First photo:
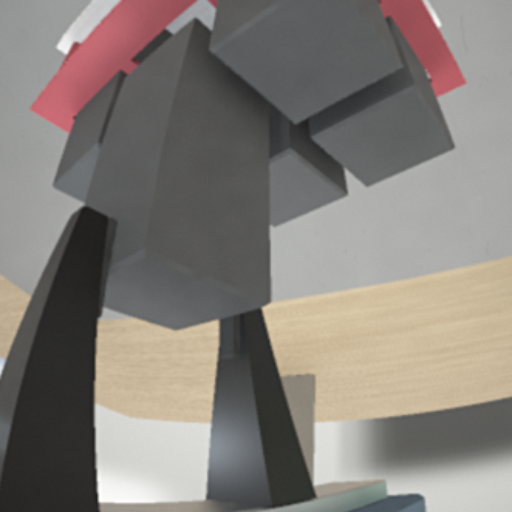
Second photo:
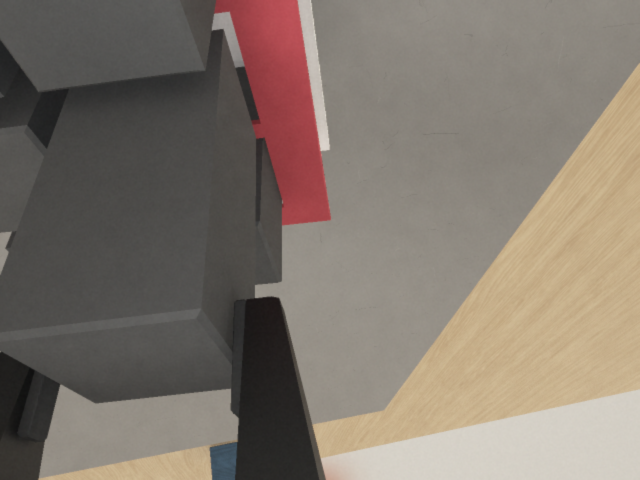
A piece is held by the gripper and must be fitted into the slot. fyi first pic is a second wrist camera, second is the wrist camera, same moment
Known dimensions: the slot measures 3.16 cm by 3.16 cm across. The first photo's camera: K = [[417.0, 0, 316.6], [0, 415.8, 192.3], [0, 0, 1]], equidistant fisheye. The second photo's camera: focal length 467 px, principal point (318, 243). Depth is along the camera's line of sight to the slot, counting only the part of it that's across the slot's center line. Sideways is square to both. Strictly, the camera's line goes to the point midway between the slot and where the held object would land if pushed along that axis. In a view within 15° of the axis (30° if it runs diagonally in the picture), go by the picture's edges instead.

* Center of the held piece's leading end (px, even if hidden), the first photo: (196, 77)
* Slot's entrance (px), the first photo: (202, 61)
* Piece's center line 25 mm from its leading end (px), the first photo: (184, 141)
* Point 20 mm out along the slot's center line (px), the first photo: (194, 107)
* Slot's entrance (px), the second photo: (184, 82)
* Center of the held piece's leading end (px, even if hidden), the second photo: (179, 95)
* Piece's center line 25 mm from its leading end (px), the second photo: (167, 172)
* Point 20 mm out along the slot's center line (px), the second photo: (173, 138)
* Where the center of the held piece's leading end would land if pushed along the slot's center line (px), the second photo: (182, 77)
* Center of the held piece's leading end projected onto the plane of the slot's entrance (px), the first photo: (199, 63)
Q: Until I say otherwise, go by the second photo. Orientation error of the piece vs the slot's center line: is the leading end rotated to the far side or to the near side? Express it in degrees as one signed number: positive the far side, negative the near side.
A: 0.8
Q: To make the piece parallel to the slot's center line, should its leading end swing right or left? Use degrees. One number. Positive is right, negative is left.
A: 1.4
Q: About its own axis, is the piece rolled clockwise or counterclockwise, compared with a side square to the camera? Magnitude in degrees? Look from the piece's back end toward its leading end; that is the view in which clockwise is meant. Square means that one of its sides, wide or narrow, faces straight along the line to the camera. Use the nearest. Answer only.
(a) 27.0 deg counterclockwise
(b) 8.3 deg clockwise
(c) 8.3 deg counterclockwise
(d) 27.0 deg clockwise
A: a
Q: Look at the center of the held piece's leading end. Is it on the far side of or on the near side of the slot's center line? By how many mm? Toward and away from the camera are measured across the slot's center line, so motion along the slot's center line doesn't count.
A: Near side, 1.1 mm
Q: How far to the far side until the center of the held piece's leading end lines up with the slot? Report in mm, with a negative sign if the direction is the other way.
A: 1.1
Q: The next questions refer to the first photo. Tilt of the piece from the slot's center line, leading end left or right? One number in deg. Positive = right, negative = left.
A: 1.3
